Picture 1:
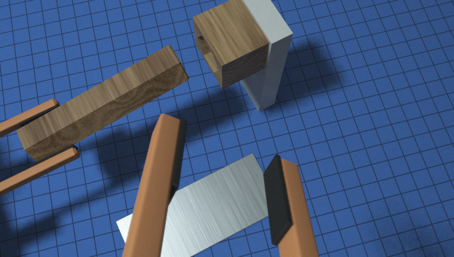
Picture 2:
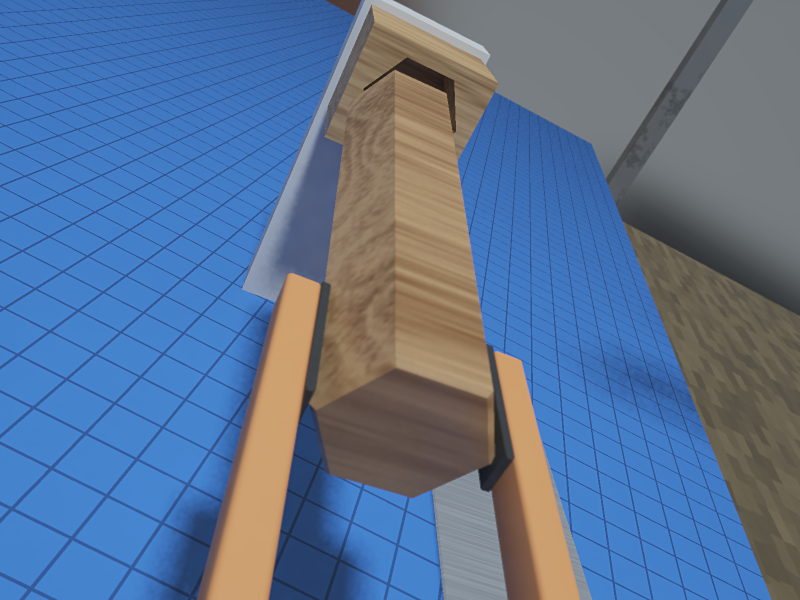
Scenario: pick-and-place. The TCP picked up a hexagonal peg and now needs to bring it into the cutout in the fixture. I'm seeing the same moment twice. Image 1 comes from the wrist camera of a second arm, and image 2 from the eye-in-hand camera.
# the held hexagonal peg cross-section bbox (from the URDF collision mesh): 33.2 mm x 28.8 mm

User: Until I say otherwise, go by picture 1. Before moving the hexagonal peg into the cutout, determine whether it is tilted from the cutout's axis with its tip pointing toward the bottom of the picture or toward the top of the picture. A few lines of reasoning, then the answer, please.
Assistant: Tip at (179, 61)
50 mm back along its center line: (120, 94)
If it were straight, that would be at (118, 91)
The difference has a component of 4.5 px toward the bottom of the picture
At about 1.39 px/mm, that's 4.5 / 1.39 = 3.2 mm
Its rear end leans asin(3.2 / 50) = 4° that way, so its tip points toward the top of the picture
Final answer: up
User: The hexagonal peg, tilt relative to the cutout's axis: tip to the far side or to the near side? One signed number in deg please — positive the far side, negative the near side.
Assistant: -7
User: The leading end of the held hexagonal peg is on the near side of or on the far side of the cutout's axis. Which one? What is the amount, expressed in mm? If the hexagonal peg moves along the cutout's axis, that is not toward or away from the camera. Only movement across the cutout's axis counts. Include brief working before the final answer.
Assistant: Picture 1: tip at (179, 61), cutout at (208, 54)
Picture 2: tip at (399, 123), cutout at (410, 110)
Let g be the gap along the axis, d the offset away from picture 1's camera, and s the offset downward in picture 1
s ≈ -4.4 mm
In picture 1 it looks 21.1 mm out along the axis: 0.98 g + 0.19 d = 21.1
In picture 2 it looks -4.1 mm across the axis (right is positive): -0.93 d + 0.38 s = -4.1
Solving: g = 21.0 mm, d = 2.6 mm
Final answer: far side, 2.6 mm
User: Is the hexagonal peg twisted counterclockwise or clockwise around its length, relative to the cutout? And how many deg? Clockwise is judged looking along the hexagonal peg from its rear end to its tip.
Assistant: counterclockwise, 1°
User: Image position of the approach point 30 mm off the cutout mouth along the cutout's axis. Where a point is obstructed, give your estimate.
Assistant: (171, 72)
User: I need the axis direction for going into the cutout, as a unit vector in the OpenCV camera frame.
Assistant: [0.88, -0.45, 0.16]
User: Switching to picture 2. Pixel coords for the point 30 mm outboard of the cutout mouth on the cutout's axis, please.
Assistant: (417, 138)
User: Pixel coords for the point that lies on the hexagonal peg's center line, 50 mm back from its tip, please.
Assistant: (401, 205)
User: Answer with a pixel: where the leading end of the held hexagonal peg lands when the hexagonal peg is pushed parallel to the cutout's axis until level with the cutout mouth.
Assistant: (396, 104)
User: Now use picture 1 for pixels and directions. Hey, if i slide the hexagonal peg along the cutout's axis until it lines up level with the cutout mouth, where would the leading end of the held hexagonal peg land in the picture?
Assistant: (204, 49)
